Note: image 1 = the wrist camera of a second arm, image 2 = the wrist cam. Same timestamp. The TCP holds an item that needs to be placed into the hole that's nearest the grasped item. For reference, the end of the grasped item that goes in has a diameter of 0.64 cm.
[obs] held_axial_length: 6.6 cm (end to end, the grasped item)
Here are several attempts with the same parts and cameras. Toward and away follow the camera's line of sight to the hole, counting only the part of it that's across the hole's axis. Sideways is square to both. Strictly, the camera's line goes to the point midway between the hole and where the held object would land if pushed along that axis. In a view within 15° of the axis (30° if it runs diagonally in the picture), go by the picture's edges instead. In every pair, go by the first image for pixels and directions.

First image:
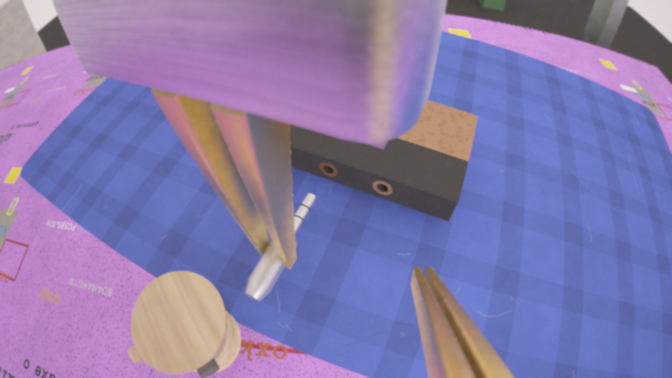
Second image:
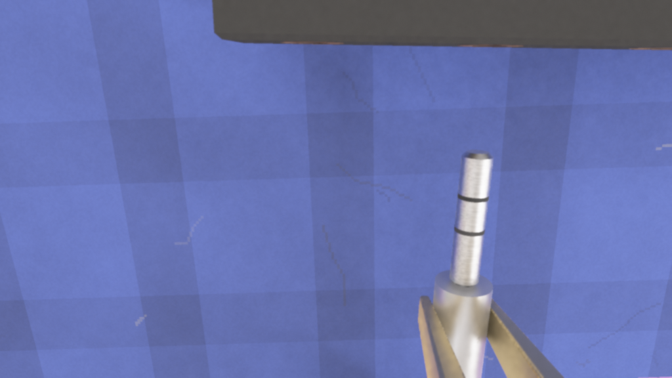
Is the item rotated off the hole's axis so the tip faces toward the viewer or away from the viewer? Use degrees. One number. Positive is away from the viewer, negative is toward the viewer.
0

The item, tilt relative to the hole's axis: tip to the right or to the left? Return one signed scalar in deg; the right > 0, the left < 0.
0

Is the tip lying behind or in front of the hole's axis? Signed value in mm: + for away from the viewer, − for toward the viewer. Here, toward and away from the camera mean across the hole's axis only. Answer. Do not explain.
0

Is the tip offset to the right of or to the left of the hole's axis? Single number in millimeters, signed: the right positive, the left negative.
0
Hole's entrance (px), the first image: (328, 169)

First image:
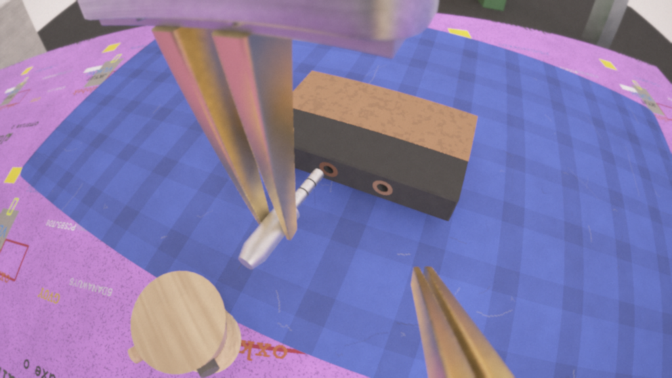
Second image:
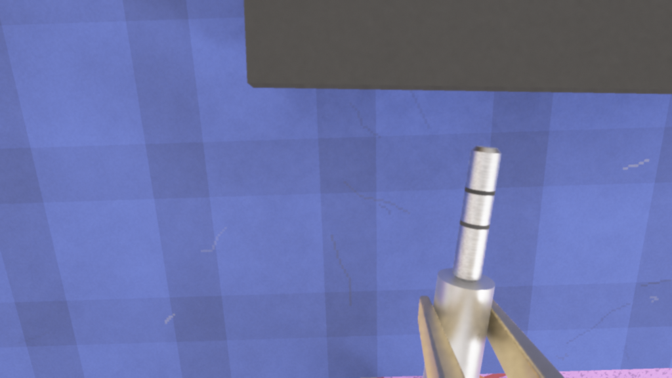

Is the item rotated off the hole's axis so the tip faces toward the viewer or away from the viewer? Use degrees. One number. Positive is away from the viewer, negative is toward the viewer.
3

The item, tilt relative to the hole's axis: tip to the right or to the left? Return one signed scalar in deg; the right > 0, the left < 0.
6

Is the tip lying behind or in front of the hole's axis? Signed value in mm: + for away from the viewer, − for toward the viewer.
-10
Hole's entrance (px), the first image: (328, 169)

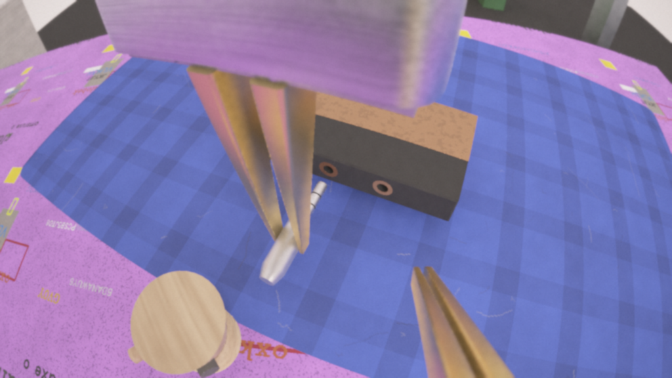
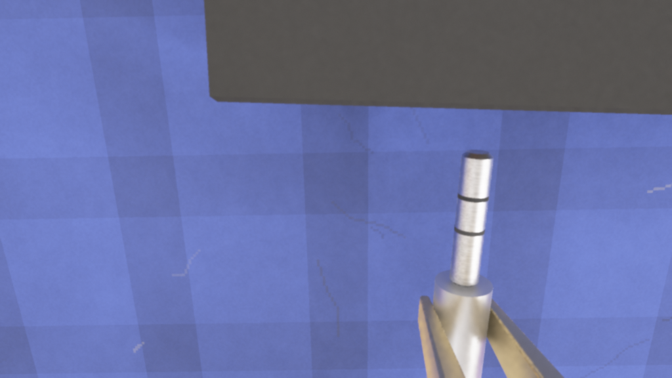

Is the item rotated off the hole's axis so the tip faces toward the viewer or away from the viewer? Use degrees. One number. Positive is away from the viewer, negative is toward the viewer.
1

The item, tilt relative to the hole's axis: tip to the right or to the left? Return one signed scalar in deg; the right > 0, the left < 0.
0

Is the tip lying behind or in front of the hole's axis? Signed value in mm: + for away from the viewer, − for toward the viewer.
1

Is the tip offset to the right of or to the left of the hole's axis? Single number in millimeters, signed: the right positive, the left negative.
2
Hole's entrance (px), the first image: (328, 169)

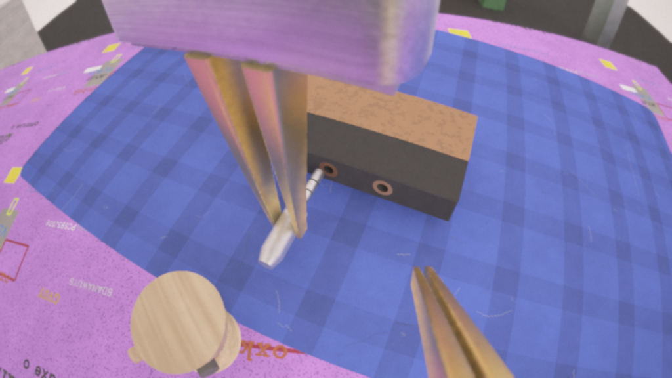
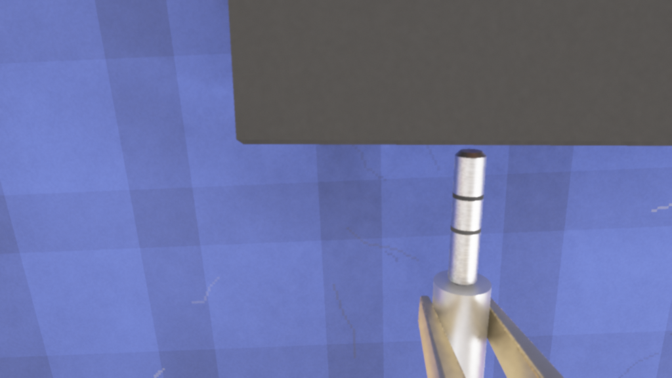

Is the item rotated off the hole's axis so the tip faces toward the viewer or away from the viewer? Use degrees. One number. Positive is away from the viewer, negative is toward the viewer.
1

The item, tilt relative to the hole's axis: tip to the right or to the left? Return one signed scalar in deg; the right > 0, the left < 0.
-1

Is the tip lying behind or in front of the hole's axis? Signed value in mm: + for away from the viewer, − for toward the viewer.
2

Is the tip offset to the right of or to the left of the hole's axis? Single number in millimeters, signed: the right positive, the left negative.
-4
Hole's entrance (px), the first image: (328, 169)
